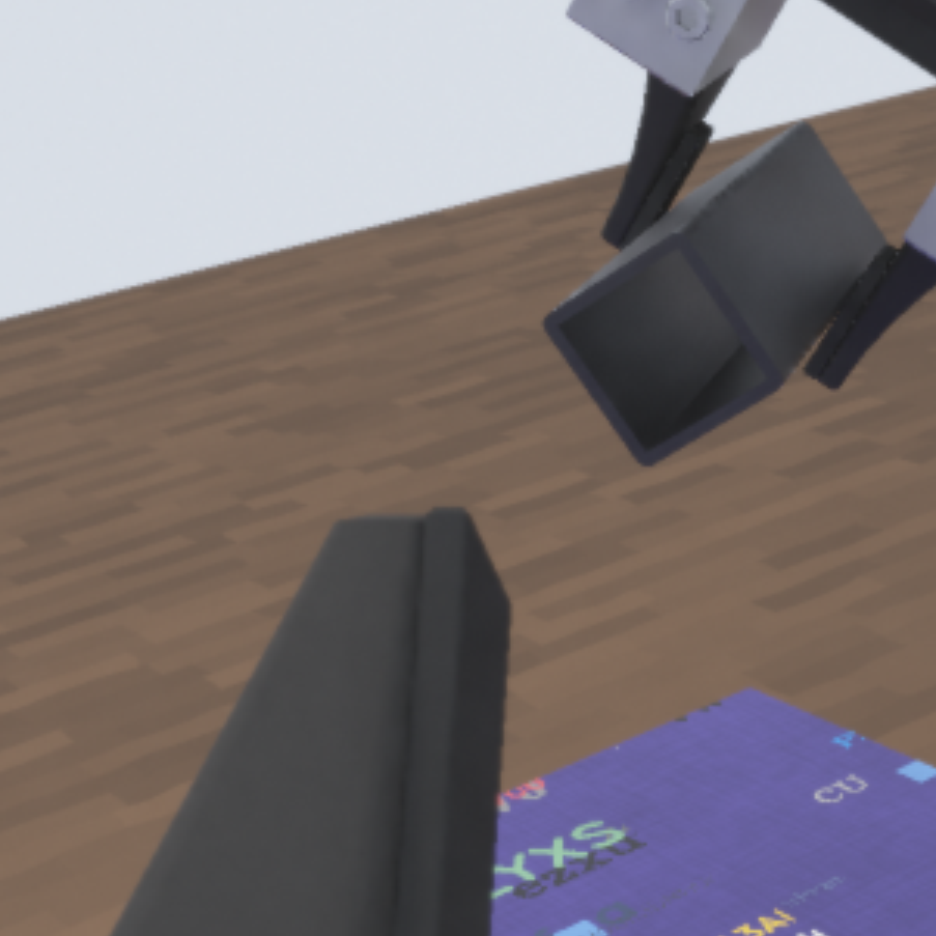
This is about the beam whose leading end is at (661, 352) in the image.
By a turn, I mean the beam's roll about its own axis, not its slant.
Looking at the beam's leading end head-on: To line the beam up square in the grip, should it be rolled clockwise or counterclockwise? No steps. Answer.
counterclockwise
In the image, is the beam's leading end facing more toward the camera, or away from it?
toward
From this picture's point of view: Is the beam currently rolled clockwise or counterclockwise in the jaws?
clockwise
